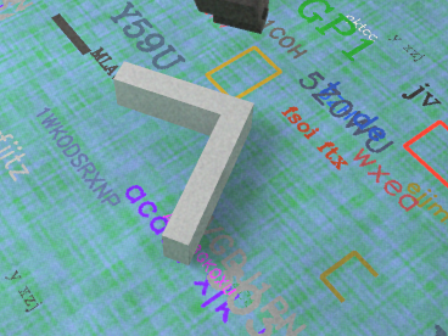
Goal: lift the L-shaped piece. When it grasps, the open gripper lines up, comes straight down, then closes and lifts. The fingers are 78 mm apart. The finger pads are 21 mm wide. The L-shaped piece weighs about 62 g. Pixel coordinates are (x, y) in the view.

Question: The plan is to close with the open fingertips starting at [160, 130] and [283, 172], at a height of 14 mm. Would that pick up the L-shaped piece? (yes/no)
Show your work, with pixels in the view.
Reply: Way in: clear.
The fingers overlap it by 12 mm from their tips.
Width at the pads: 14 mm
Once gripped, the pads press on it head-on.
Weight: about 62 g
Center of mass: [193, 144], 18 mm horizontally from the middle of where it's gripped
The pads can hold that.
Answer: yes
